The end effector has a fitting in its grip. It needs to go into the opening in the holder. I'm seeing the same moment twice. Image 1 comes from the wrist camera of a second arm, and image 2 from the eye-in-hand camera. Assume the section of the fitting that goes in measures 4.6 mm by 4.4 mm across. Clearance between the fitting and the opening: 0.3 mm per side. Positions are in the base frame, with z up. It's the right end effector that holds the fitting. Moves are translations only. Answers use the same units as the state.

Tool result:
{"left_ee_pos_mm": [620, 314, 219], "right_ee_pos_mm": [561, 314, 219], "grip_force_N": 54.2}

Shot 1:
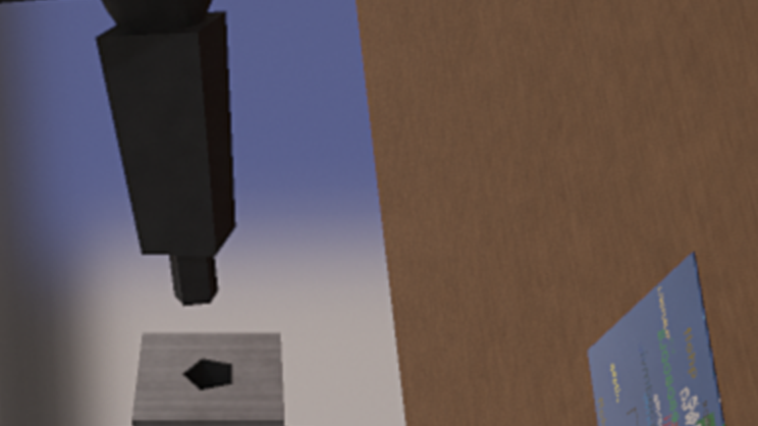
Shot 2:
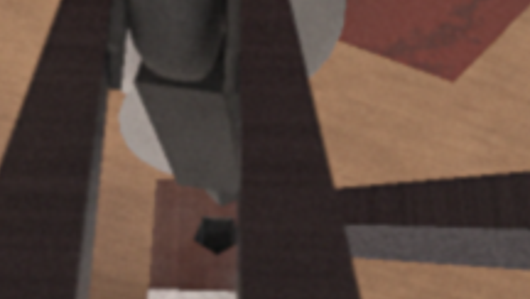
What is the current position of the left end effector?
[620, 314, 219]
